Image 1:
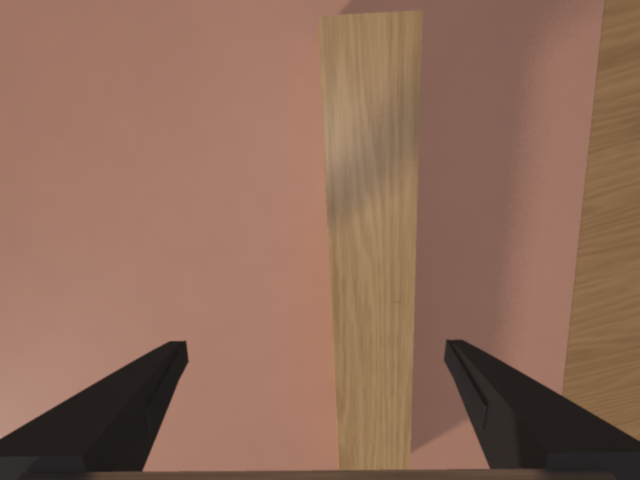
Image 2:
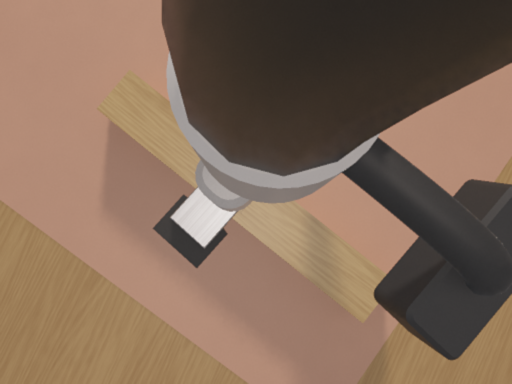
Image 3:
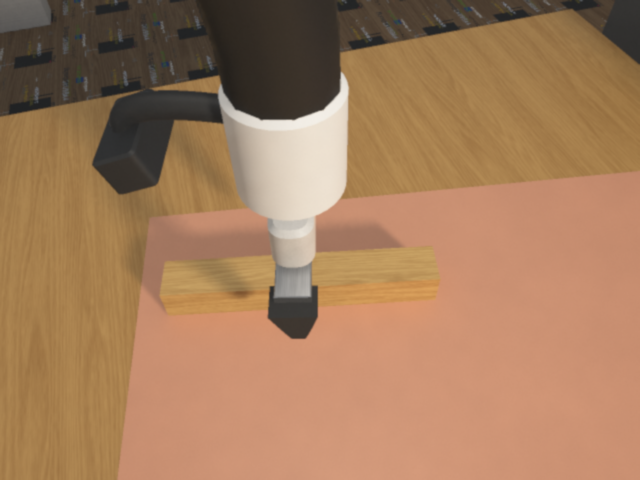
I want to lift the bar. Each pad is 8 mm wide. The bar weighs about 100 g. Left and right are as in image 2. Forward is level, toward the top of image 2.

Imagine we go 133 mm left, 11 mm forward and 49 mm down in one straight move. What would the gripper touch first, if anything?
The bar
